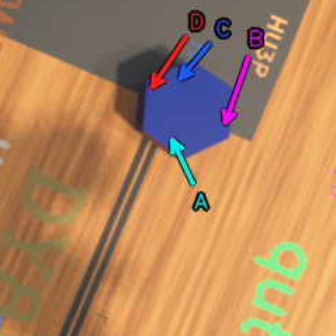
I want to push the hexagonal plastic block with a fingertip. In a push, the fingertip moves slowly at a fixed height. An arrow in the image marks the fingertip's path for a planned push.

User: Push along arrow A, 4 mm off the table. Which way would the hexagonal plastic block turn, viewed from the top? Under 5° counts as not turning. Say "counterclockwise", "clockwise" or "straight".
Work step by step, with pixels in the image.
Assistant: The push goes from (193, 183) to (172, 140).
In the image, it goes mostly up.
The center of mass is at (182, 110).
The push's line passes left of the center of mass.
Pushing up, left of the center of mass, turns it clockwise.
Answer: clockwise
